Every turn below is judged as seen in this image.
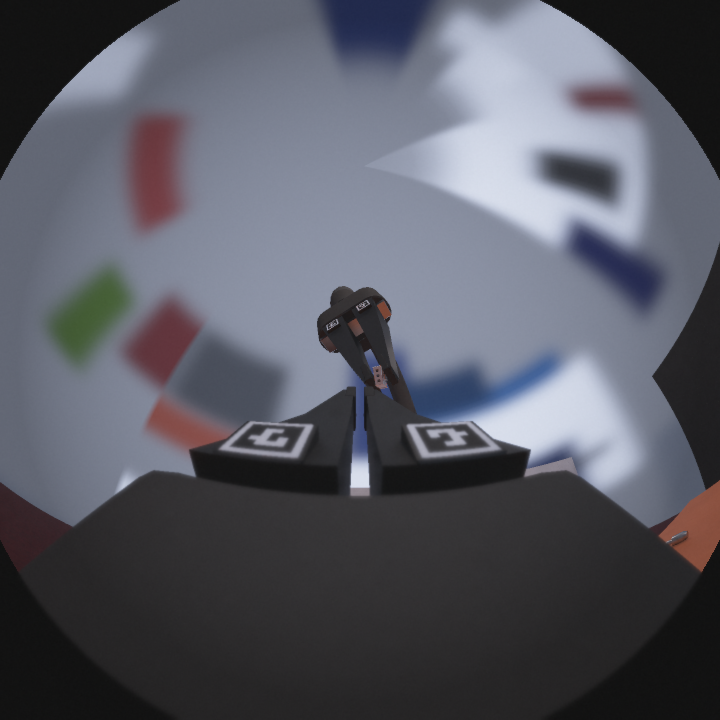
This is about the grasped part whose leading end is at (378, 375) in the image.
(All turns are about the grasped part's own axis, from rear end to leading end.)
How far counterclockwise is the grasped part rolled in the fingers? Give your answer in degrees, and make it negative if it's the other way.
-20
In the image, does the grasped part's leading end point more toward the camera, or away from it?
toward
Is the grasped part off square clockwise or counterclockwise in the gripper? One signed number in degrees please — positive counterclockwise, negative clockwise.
-20
